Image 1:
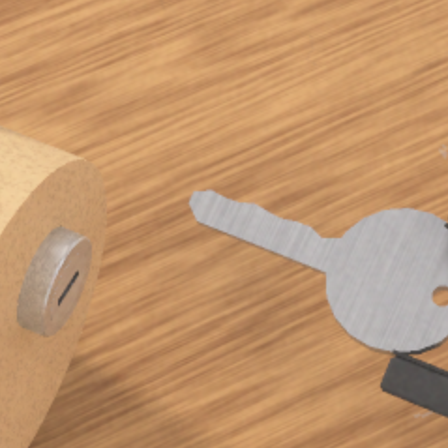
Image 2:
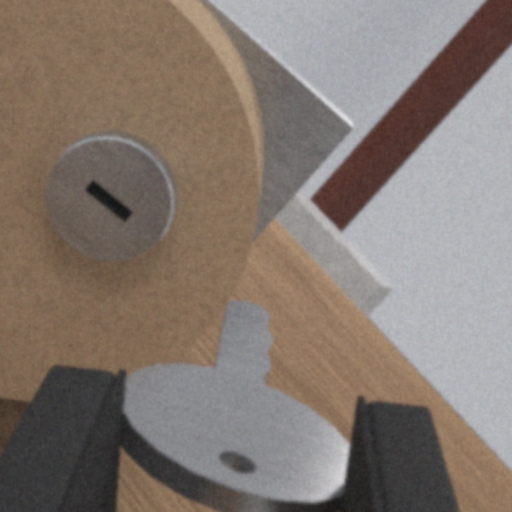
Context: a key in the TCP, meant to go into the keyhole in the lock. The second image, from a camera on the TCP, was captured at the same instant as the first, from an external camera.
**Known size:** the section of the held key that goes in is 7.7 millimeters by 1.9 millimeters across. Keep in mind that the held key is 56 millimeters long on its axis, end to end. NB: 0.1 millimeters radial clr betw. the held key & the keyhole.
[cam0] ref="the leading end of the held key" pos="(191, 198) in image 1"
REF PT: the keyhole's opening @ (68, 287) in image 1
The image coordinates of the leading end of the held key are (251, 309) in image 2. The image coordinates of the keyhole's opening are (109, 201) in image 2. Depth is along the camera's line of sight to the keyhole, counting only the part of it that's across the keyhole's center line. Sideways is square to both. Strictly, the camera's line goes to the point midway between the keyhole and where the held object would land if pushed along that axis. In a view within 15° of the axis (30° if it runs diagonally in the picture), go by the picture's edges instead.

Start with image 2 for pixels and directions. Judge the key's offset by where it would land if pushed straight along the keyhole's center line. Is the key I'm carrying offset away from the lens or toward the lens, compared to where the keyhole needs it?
It's offset away from the lens.
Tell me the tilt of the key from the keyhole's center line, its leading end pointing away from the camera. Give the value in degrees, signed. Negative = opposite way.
0
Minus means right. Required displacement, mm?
26 mm
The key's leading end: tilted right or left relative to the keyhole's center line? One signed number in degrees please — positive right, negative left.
0
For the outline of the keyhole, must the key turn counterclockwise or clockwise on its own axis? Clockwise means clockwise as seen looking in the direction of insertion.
Clockwise
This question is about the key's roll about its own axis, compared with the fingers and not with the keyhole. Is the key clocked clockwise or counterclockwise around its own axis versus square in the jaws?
Clockwise
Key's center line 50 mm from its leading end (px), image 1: (439, 297)
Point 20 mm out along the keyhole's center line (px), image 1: (165, 327)
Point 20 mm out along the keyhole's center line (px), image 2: (84, 235)
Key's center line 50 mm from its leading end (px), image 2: (233, 471)
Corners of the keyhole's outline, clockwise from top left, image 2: (92, 179), (133, 212), (125, 222), (84, 190)
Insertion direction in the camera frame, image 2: [0.00, -0.34, 0.94]
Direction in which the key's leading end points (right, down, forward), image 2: [0.00, -0.34, 0.94]
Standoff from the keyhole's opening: 13 mm
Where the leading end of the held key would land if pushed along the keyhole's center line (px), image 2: (254, 282)
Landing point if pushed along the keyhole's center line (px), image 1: (130, 174)
